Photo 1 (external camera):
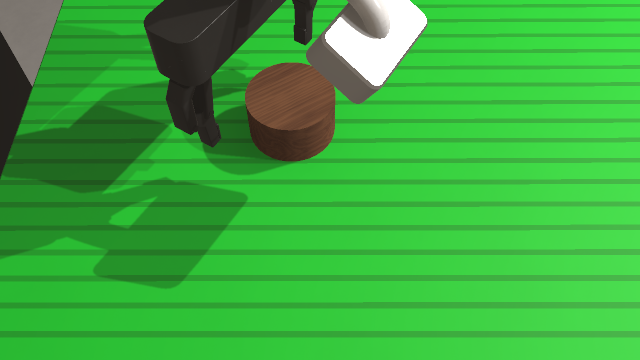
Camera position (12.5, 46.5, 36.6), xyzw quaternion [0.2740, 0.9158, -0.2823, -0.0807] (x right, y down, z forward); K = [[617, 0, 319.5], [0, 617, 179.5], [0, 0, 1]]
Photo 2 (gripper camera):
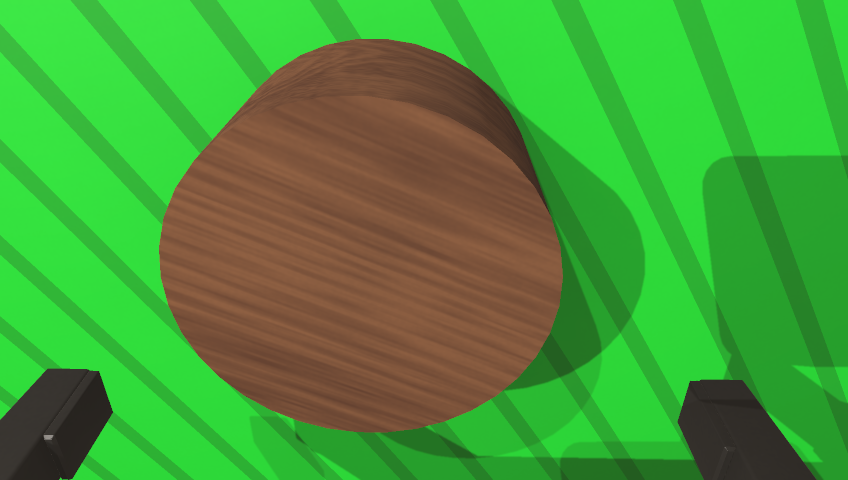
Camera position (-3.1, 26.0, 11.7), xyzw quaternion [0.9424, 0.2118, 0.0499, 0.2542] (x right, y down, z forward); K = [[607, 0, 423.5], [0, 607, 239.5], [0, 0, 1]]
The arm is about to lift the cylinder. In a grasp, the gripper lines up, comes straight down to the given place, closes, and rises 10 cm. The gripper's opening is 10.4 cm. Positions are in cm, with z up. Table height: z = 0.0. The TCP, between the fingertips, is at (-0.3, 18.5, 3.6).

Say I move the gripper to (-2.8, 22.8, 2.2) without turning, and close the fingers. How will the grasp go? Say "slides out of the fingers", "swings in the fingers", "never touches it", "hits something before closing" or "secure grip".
slides out of the fingers
